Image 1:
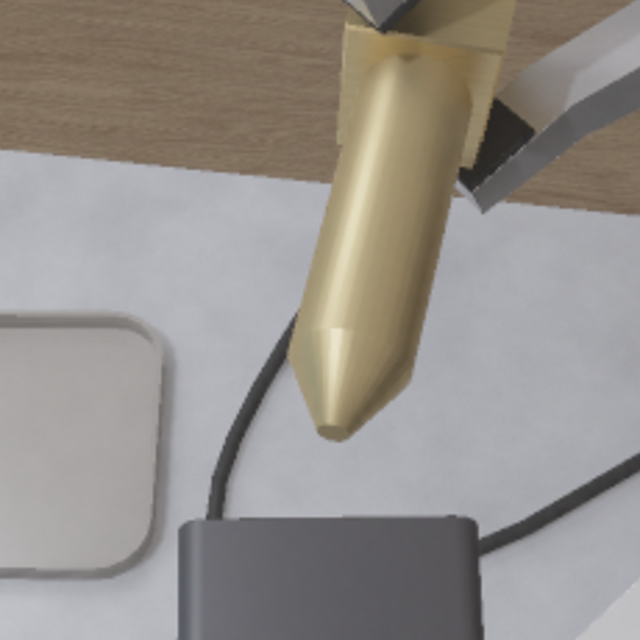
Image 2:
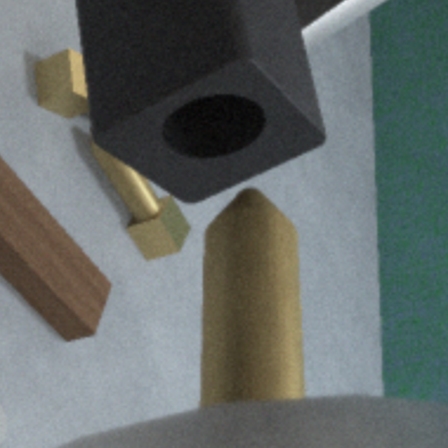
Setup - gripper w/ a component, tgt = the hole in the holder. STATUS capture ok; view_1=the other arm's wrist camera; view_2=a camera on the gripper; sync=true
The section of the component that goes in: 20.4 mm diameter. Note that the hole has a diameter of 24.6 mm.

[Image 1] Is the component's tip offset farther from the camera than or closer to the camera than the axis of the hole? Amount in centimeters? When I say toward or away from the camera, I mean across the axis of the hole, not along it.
0.5 cm closer

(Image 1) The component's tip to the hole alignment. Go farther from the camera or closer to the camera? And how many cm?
0.5 cm farther

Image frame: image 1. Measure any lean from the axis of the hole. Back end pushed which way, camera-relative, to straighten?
Toward the camera.

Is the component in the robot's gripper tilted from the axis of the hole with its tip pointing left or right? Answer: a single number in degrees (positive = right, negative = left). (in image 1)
-14

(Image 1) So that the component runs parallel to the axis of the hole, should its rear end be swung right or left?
Left
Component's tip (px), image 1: (333, 433)
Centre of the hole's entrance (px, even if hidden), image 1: (350, 557)
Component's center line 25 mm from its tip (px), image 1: (365, 299)
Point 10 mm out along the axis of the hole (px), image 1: (348, 497)
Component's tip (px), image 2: (250, 195)
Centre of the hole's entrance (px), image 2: (213, 128)
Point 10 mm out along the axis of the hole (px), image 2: (220, 164)
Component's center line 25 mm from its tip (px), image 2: (251, 286)
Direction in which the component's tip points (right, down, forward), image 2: [0.01, -0.85, 0.52]
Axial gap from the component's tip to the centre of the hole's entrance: 1.9 cm
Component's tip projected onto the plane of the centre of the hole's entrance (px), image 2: (236, 124)
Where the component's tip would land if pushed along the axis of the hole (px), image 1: (335, 548)
